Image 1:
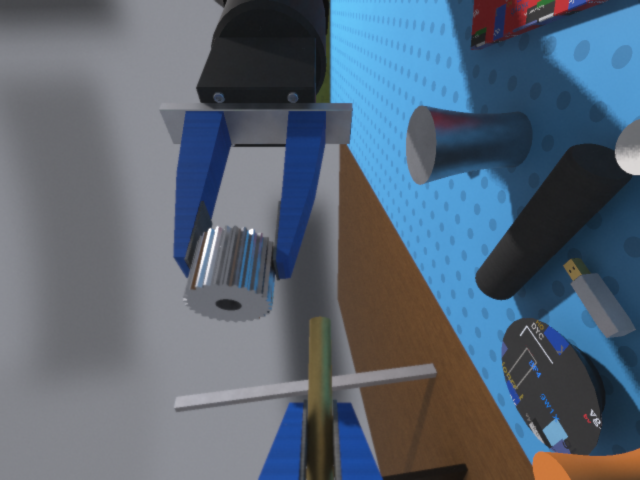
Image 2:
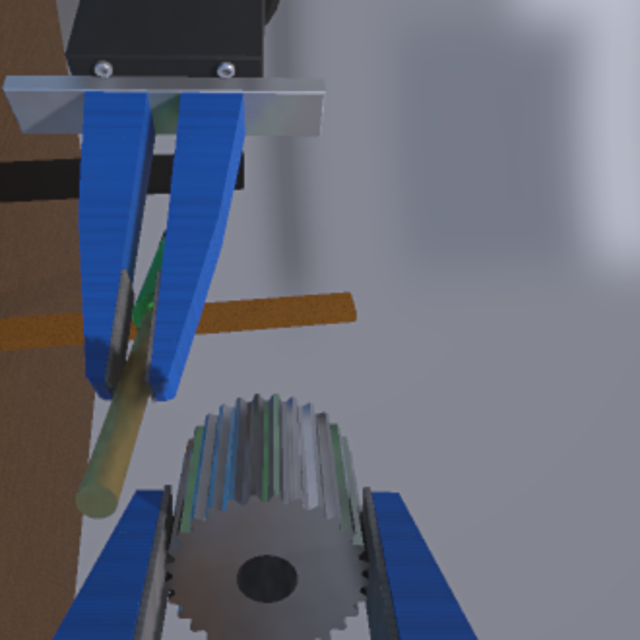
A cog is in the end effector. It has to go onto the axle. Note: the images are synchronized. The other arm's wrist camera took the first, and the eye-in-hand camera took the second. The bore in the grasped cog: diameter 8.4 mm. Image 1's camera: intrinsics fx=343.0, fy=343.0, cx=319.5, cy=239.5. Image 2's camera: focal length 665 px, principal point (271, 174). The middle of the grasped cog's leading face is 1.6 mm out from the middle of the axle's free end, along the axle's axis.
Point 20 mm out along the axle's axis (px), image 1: (320, 270)
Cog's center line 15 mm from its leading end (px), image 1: (235, 265)
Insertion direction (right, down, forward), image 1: [0.00, 0.81, -0.59]
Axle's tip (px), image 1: (320, 321)
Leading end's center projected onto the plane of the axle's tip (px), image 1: (227, 309)
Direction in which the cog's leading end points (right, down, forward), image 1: [0.00, 0.81, -0.59]
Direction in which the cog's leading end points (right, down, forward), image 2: [0.00, -0.29, 0.96]
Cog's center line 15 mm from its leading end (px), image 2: (267, 539)
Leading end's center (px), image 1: (228, 304)
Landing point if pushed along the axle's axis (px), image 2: (268, 459)

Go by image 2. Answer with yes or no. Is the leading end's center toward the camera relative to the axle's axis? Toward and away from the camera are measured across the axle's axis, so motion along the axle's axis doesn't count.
Yes
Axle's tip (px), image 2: (96, 502)
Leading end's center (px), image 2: (268, 465)
